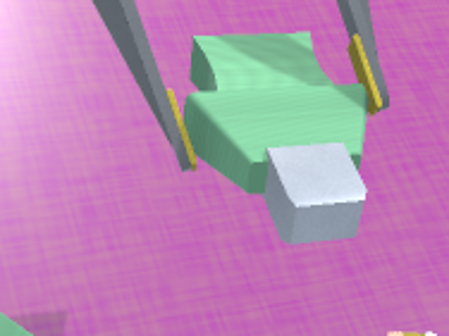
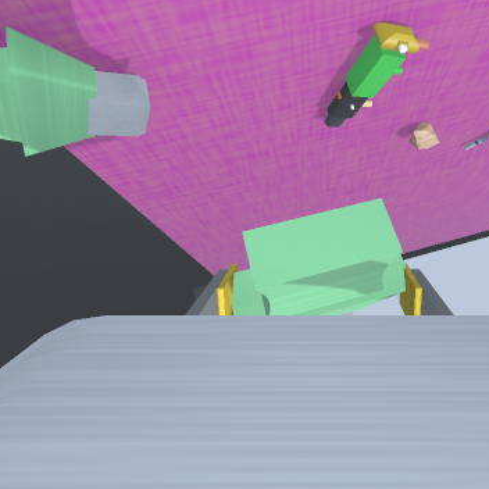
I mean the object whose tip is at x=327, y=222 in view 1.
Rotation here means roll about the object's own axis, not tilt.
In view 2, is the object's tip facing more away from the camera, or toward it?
away

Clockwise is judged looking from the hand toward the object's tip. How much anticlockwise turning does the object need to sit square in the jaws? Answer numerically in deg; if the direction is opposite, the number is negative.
-16
